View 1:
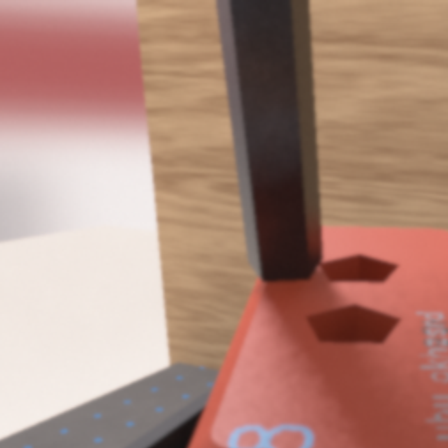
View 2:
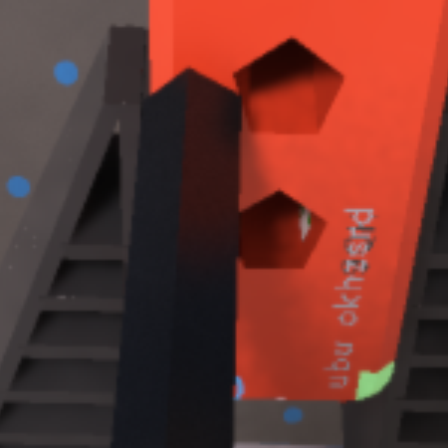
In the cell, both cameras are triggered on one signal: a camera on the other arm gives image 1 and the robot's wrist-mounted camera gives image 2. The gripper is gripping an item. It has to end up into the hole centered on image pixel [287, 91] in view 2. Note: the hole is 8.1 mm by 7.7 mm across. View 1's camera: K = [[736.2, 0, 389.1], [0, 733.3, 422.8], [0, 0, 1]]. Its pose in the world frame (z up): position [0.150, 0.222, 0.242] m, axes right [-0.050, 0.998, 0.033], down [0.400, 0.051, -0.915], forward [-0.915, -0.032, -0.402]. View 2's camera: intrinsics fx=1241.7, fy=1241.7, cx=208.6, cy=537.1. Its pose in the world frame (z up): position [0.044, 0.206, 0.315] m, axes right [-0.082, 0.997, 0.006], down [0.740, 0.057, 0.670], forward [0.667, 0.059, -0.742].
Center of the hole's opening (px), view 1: [358, 268]
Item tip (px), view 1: [286, 267]
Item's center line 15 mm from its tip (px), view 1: [271, 99]
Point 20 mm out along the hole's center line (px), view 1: [358, 35]
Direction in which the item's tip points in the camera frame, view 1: [-0.01, 0.78, 0.62]
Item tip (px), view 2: [193, 109]
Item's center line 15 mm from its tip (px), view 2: [185, 256]
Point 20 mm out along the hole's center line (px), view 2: [298, 269]
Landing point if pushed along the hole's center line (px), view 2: [193, 105]
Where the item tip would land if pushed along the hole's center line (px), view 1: [286, 272]

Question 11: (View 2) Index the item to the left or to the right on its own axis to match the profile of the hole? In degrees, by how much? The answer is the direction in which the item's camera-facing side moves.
Right, 6°

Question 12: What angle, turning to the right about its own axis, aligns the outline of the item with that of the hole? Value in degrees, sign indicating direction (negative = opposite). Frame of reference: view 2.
6

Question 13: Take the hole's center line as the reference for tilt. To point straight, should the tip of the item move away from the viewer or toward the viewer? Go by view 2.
away

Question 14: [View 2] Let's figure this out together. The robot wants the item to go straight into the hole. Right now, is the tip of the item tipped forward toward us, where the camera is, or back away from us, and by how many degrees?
Forward toward us, 6 degrees.

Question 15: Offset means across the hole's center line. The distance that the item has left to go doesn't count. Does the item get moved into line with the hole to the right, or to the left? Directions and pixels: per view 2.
right

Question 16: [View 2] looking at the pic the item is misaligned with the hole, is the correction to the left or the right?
to the right

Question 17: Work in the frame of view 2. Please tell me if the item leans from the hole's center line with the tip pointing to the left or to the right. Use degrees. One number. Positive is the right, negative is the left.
1

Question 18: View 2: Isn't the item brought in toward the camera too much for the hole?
No

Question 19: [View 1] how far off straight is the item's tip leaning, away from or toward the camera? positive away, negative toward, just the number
+6°

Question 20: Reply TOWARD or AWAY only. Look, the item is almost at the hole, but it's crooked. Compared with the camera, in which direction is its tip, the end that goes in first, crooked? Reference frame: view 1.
AWAY
